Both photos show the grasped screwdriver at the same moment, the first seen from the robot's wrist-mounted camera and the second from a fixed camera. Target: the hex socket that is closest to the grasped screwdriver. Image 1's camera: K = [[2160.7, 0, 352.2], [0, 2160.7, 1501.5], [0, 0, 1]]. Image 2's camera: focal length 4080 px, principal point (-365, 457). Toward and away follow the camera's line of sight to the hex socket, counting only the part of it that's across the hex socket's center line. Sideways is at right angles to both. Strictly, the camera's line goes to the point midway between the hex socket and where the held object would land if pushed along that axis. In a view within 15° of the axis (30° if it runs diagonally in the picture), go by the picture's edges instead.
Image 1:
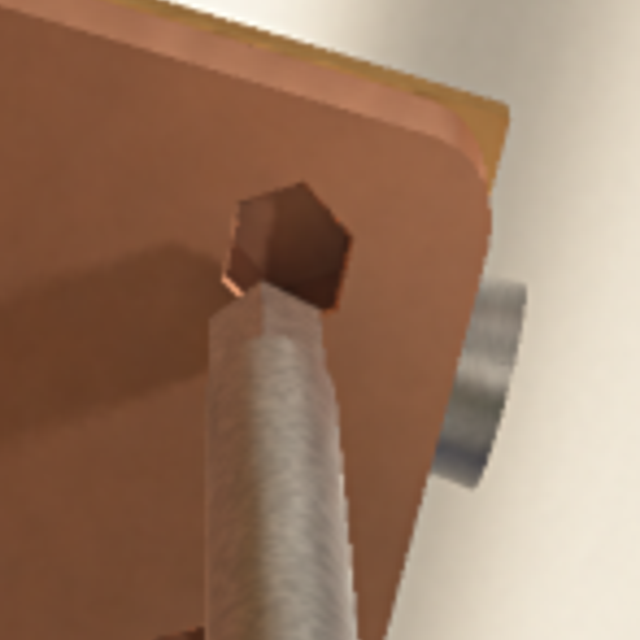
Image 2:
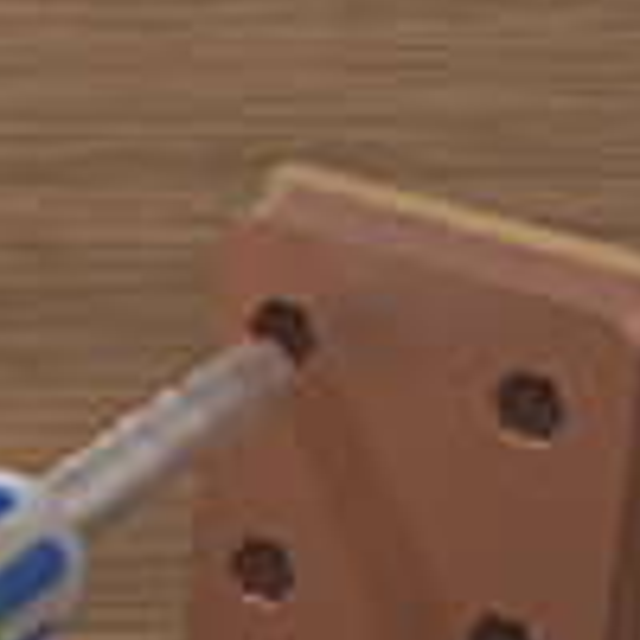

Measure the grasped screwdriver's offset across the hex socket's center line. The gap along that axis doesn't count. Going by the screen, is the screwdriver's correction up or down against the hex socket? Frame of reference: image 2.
The correction is up on the screen.
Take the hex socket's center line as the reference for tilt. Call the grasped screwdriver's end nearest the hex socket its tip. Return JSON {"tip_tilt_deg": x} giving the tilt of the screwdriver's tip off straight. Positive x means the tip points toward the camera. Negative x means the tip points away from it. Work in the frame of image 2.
{"tip_tilt_deg": -9}
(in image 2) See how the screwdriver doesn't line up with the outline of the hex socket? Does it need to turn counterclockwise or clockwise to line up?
clockwise
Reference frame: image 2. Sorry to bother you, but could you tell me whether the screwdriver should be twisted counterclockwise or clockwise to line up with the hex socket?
Clockwise
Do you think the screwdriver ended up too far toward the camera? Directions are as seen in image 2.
Yes
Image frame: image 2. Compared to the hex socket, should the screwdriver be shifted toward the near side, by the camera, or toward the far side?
Toward the far side, 2.3 mm.
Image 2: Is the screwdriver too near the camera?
Yes
